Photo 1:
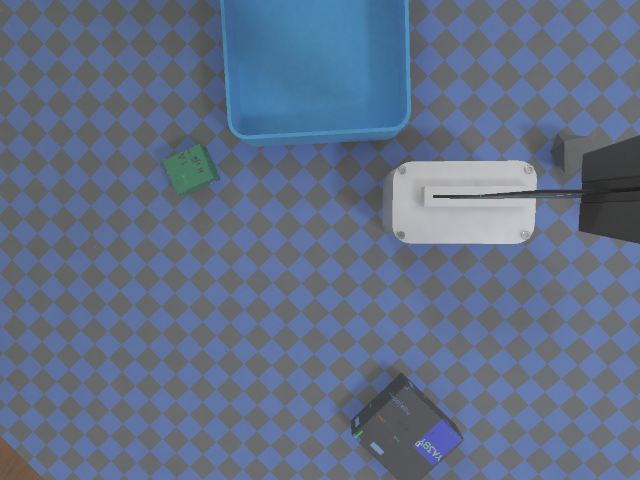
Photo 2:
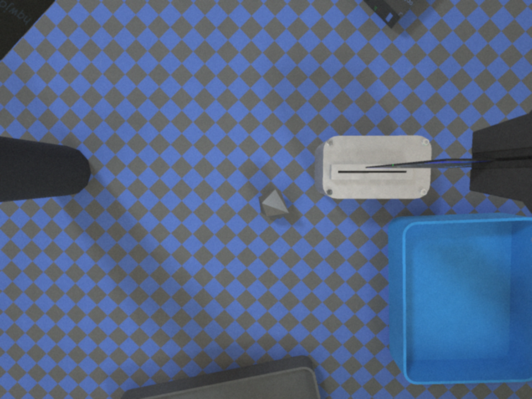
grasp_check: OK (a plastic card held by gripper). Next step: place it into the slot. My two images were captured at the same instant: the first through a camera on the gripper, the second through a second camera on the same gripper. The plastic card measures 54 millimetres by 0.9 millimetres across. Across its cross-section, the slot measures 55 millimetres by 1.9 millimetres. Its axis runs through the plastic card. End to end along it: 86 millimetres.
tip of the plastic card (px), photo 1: (507, 197)
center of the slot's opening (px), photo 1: (478, 196)
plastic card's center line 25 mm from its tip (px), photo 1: (532, 196)
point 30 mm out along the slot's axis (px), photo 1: (499, 194)
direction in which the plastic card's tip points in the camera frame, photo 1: [0.07, -0.09, 0.99]
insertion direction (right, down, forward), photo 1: [0.06, -0.09, 0.99]
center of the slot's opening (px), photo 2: (372, 171)
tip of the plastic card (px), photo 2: (408, 167)
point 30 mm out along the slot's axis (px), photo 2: (386, 171)
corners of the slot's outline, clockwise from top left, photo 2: (338, 170), (406, 170), (406, 172), (338, 173)
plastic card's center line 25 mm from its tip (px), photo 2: (429, 166)
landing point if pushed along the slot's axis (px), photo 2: (379, 169)
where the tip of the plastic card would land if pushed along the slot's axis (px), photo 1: (469, 199)

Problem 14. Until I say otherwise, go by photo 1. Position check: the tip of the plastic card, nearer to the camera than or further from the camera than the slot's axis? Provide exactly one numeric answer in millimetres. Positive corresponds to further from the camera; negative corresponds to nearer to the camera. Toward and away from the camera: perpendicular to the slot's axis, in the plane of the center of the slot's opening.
-5.6

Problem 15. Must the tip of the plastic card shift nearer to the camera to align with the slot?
no

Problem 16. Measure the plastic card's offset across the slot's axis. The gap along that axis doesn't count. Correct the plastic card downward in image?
No

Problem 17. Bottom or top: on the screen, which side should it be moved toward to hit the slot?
top

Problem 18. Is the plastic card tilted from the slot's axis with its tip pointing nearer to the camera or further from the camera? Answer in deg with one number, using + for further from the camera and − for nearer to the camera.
1

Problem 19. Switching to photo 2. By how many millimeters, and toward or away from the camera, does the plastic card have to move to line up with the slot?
5.5 mm toward the camera.

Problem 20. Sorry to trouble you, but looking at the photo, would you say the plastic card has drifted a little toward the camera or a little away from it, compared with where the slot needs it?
away
